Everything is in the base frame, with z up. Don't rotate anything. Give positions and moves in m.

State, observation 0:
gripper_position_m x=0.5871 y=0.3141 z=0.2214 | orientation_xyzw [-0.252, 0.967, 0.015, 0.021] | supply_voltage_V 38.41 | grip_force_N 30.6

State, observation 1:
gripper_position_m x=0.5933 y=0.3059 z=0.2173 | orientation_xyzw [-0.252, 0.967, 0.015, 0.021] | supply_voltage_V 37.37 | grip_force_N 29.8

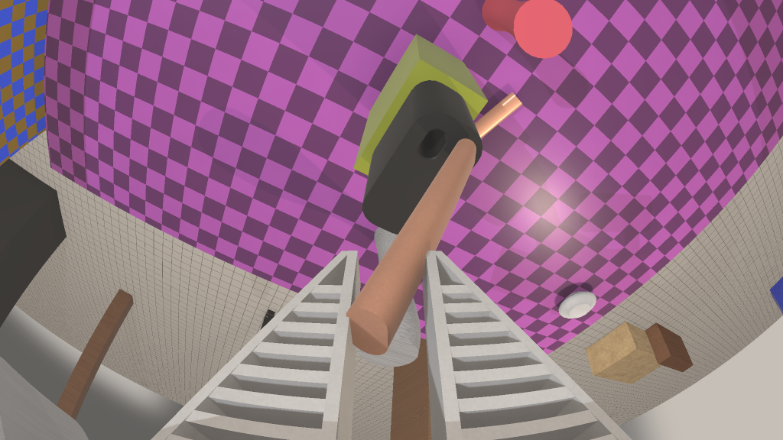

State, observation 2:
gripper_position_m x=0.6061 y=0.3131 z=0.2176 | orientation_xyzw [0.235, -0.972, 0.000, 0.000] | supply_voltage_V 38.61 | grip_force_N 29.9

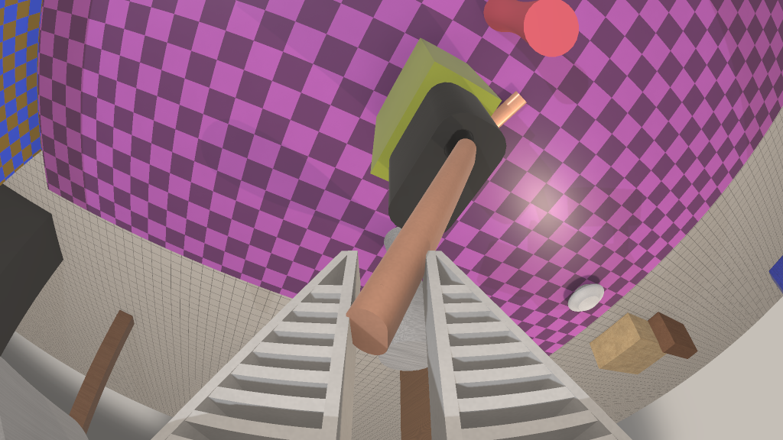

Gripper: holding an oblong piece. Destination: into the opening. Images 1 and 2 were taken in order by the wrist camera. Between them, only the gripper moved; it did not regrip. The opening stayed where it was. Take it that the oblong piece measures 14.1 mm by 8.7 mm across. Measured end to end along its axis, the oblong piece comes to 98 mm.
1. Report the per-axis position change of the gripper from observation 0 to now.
x=0.0190 y=-0.0010 z=-0.0038
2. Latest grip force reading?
29.9 N
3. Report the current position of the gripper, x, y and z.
x=0.6061 y=0.3131 z=0.2176
